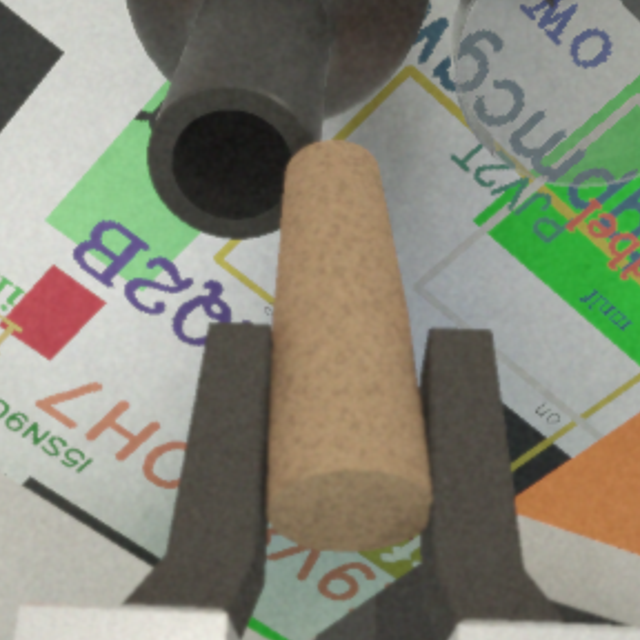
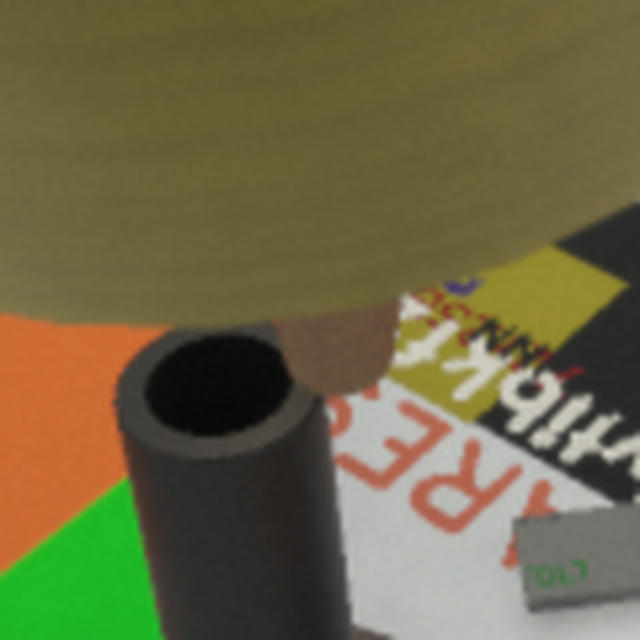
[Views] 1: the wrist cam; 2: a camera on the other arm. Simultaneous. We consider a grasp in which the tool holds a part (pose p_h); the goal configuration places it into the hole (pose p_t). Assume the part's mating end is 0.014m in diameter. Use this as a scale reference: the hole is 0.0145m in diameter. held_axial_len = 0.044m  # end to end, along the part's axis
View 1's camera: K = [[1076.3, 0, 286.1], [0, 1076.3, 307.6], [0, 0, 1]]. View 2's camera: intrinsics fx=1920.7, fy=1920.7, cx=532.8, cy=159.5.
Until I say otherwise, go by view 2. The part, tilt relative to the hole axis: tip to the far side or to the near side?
far side
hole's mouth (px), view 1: (232, 166)
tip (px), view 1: (332, 175)
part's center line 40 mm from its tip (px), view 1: (348, 477)
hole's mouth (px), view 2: (219, 384)
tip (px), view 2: (339, 348)
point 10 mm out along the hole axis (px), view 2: (206, 307)
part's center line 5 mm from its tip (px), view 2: (338, 321)
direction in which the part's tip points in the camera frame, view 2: [-0.07, 0.59, 0.80]
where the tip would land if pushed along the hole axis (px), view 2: (341, 372)
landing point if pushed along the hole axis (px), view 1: (333, 163)
